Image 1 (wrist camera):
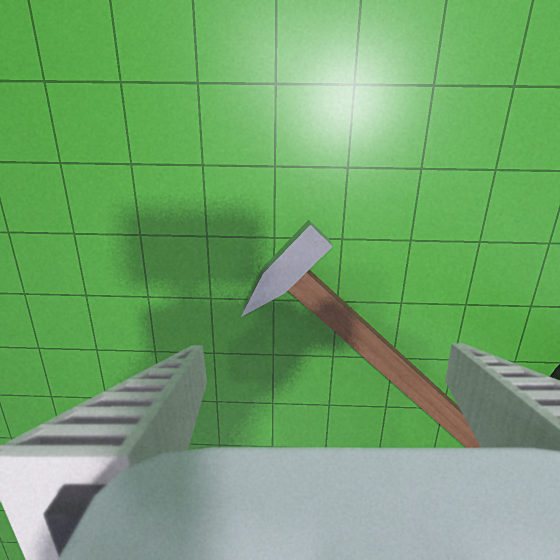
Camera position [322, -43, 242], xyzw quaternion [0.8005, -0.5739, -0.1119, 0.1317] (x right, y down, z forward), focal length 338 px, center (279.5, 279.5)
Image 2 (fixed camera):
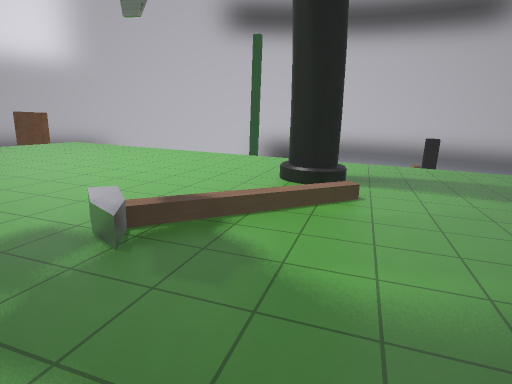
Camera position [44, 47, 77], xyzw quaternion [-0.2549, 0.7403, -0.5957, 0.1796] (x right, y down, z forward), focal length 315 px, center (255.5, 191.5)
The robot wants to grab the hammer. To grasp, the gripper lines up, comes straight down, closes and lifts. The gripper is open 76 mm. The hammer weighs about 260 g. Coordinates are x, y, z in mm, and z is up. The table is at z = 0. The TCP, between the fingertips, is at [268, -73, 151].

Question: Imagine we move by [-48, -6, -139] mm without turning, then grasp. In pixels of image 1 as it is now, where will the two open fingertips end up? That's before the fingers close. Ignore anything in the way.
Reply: [240, 312] and [341, 311]

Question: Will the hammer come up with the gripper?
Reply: No.

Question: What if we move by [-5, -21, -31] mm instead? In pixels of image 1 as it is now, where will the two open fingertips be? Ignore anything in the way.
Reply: [267, 345] and [454, 343]

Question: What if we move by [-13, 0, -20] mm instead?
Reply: [208, 361] and [409, 360]

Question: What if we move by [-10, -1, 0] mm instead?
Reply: [201, 390] and [436, 389]

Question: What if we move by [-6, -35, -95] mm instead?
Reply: [297, 297] and [426, 296]

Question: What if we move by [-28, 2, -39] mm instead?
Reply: [206, 364] and [375, 363]

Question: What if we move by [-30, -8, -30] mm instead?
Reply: [223, 386] and [401, 385]

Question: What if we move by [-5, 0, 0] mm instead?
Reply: [201, 375] and [441, 374]

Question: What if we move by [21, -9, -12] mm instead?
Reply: [254, 301] and [486, 298]
